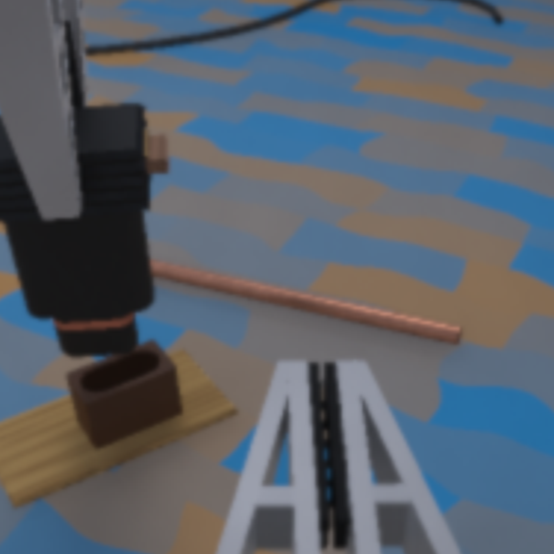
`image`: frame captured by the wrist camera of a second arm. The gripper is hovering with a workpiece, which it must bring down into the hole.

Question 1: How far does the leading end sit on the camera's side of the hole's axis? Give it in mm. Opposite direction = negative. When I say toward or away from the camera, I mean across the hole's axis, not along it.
3.2

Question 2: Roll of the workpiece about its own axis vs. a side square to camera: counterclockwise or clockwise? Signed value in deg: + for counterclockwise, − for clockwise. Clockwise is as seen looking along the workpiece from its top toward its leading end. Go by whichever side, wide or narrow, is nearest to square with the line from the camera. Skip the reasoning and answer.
-11

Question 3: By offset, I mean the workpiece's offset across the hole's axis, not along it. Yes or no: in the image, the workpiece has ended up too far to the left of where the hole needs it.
Yes

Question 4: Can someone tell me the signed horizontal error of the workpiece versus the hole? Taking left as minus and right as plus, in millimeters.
-3.9 mm

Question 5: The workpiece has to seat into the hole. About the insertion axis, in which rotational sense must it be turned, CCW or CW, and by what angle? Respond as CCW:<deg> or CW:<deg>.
CCW:27

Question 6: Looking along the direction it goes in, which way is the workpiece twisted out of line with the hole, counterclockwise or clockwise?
It's twisted 27° clockwise out of line.

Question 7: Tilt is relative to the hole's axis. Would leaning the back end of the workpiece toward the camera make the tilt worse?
Yes

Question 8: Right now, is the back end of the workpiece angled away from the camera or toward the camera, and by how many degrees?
Toward the camera, 8 degrees

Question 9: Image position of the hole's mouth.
(120, 370)

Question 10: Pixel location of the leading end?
(99, 344)

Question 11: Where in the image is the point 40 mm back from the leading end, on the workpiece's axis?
(74, 221)

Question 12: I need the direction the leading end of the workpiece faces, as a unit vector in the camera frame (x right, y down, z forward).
[0.04, 0.75, 0.66]

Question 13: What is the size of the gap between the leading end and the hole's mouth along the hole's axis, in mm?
12.1 mm

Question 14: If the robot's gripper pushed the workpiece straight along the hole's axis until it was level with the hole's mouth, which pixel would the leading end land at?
(107, 381)

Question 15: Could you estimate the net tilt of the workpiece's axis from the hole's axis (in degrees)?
8°
